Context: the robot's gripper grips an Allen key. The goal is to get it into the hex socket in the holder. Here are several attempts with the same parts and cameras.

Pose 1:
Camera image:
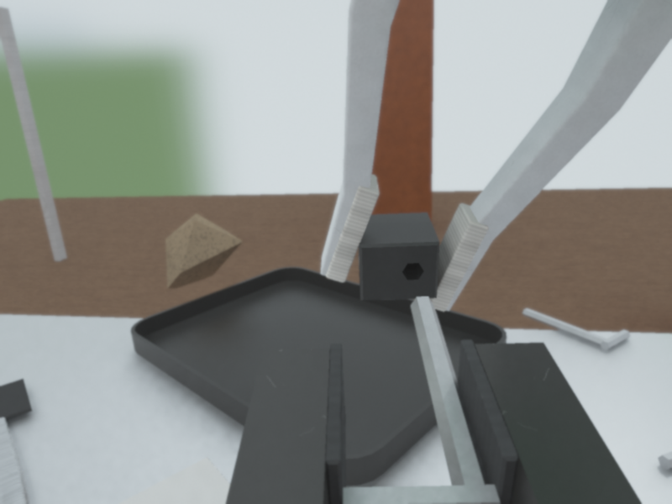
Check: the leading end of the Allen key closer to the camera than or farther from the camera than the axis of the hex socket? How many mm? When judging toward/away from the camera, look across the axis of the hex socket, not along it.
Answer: 0 mm
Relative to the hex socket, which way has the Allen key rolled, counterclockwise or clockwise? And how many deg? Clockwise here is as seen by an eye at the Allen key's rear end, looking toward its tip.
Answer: 0°
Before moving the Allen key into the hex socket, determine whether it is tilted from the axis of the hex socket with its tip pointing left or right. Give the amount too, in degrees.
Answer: 0°
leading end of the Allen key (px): (421, 304)

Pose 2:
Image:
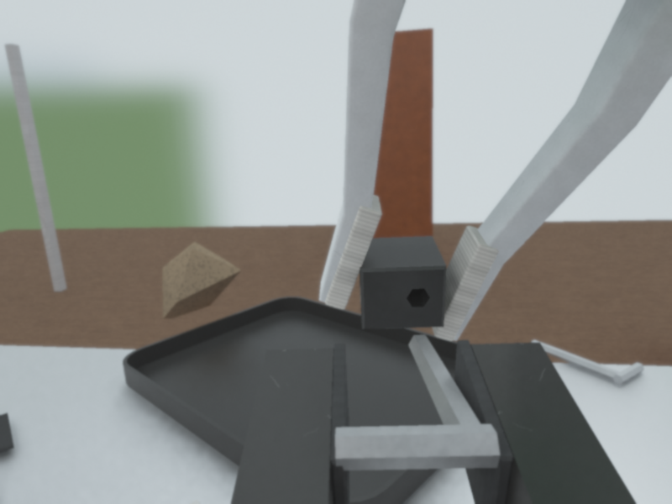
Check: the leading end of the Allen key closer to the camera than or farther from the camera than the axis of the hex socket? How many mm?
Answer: farther, 10 mm
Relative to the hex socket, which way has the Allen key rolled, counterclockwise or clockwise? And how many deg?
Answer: 0°
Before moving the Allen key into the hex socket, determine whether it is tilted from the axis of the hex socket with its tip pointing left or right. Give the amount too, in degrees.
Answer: left, 4°
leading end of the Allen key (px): (419, 344)
